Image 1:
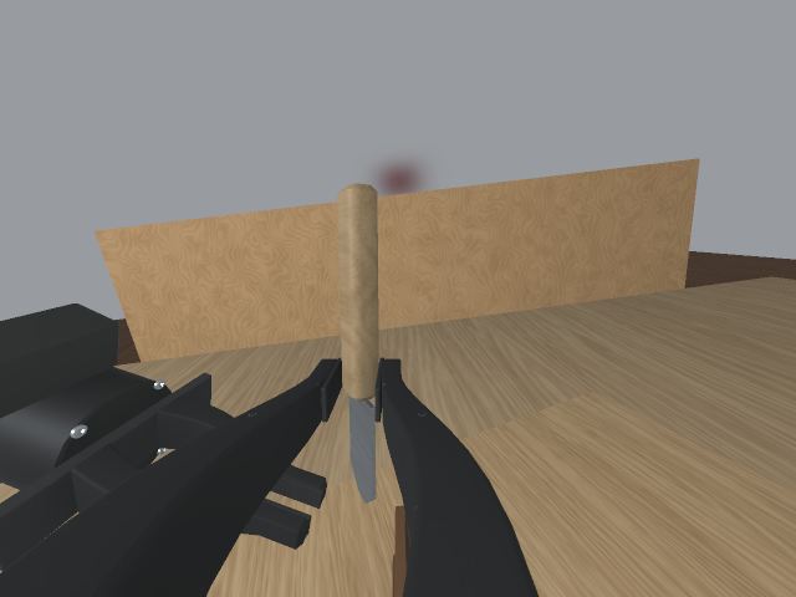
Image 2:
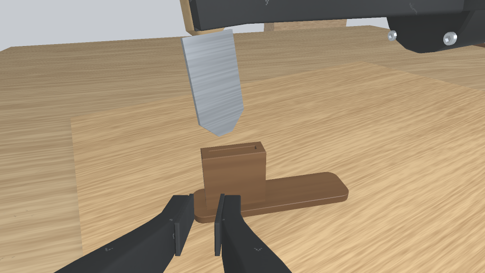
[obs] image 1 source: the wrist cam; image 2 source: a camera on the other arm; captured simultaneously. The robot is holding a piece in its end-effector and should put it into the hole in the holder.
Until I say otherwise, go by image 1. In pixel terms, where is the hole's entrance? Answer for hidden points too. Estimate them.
(410, 543)

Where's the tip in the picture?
(362, 496)

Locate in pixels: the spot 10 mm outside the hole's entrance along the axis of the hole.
(407, 523)

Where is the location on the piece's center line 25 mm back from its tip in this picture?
(361, 436)

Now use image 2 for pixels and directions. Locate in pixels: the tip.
(225, 133)

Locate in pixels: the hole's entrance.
(232, 149)

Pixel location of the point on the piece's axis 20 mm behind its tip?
(217, 89)

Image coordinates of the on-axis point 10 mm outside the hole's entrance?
(232, 132)

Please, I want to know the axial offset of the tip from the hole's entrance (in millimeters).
18.4

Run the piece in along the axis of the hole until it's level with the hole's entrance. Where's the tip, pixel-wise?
(227, 168)

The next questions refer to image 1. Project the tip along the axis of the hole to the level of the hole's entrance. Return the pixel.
(369, 533)

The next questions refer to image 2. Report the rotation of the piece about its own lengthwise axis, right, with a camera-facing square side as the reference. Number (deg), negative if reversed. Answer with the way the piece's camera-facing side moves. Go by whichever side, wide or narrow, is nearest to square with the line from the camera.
32

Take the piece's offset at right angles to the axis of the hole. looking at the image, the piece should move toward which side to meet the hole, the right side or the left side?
the right side

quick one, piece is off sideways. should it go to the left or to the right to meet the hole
to the right

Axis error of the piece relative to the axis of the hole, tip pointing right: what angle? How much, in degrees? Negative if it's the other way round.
7

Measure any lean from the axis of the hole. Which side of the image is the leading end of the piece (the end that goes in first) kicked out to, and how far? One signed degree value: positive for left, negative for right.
-7°

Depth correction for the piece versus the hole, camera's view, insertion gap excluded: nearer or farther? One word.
farther

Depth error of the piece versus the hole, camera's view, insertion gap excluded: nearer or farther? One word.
nearer

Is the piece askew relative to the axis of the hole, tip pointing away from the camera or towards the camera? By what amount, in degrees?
6 degrees towards

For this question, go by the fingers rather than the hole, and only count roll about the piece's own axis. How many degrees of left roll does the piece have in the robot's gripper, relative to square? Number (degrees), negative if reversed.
-28

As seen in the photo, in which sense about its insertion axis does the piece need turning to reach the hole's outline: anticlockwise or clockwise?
clockwise
